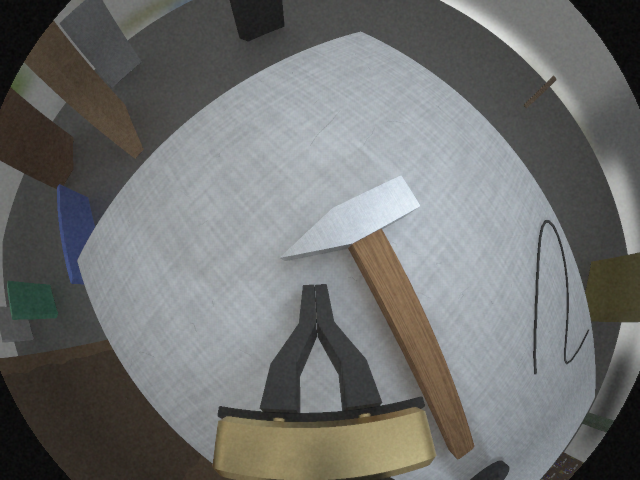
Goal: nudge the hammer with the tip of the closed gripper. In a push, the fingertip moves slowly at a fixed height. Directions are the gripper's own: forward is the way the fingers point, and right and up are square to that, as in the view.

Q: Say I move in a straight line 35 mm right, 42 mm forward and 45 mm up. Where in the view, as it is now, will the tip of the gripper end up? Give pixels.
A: [359, 204]

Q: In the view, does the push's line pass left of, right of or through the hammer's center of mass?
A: Left of it

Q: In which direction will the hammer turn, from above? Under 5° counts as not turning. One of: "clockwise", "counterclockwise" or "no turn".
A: clockwise
